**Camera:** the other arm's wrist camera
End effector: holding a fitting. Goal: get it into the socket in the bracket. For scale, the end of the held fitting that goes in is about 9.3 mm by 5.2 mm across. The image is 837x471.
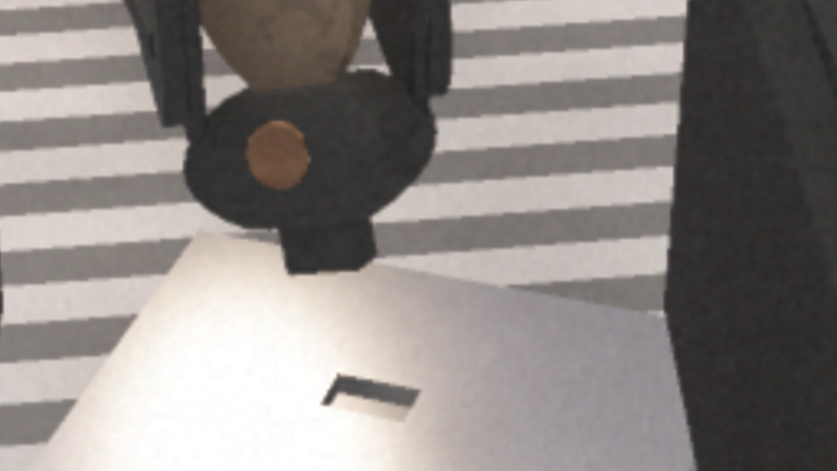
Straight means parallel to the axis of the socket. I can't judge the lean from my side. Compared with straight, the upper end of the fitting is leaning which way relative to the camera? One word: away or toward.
away
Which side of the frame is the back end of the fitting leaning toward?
Left
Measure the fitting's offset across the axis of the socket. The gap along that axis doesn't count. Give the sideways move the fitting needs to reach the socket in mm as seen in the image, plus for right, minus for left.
+3.9 mm
